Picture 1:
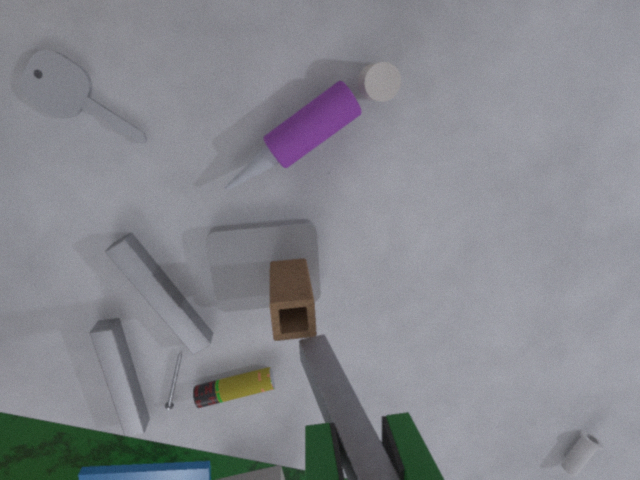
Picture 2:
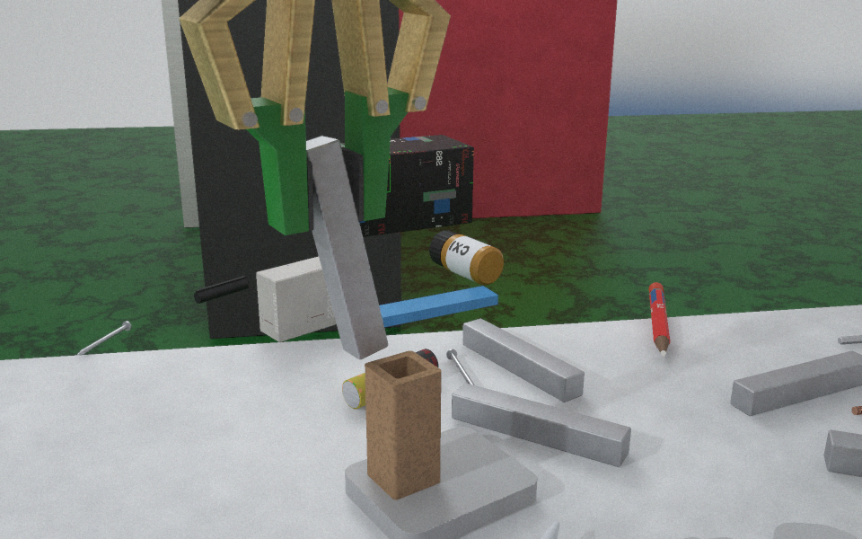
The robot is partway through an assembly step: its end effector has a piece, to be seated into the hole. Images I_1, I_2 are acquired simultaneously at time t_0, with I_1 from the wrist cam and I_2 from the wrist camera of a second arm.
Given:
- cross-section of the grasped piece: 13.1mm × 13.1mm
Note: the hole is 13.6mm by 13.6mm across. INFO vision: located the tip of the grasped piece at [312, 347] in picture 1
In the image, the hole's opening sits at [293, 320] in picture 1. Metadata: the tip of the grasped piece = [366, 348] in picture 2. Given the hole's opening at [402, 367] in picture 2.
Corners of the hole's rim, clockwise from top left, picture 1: [277, 309], [307, 306], [308, 330], [280, 334]
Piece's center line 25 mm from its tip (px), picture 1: [329, 383]
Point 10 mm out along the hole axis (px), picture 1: [294, 332]
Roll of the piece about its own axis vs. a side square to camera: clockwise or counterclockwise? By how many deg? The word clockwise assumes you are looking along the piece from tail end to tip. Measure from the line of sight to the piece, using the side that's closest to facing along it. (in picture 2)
24° counterclockwise
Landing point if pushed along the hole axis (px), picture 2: [366, 359]
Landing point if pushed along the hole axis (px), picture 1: [311, 341]
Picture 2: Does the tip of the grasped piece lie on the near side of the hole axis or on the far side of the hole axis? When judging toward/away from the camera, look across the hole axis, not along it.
Far side
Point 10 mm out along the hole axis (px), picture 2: [402, 342]
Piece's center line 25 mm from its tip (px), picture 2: [350, 287]
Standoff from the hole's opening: 4 mm
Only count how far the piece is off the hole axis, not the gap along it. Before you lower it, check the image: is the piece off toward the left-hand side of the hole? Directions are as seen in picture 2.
Yes
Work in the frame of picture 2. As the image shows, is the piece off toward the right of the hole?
No
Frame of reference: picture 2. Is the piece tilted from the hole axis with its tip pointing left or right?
Right
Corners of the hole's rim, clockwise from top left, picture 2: [377, 365], [408, 355], [428, 369], [396, 379]
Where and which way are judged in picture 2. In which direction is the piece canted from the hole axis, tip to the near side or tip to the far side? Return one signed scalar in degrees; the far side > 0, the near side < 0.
3
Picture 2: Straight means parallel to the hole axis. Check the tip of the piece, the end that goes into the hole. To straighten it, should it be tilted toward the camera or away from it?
Toward the camera
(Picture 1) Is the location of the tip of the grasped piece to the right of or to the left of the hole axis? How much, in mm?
7 mm right
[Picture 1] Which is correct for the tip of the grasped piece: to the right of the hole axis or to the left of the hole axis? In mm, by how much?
7 mm right
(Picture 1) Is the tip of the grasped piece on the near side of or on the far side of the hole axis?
Far side
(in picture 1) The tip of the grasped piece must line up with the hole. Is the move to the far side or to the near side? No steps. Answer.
Near side
